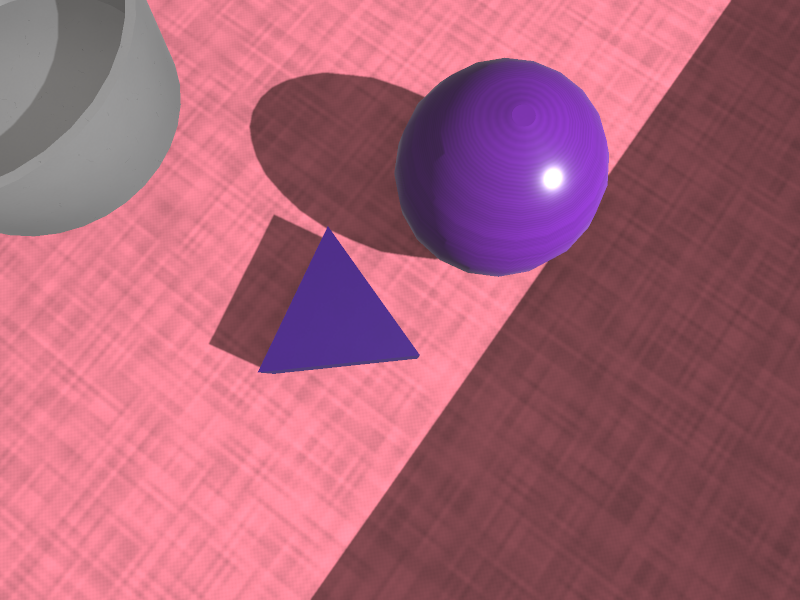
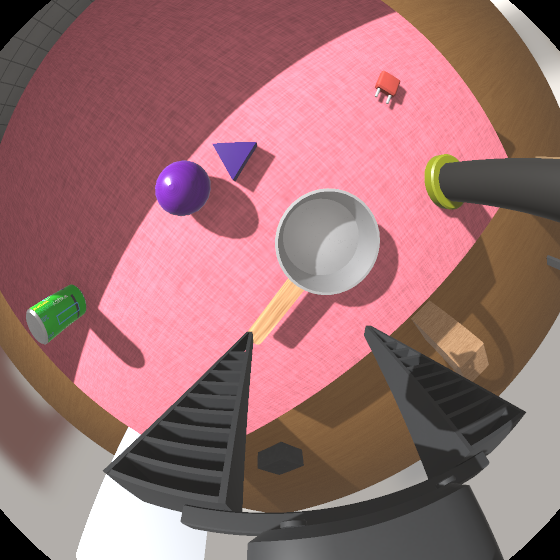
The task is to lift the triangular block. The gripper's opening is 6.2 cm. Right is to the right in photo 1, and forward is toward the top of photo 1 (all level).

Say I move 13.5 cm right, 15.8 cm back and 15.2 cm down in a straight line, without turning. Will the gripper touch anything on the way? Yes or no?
No
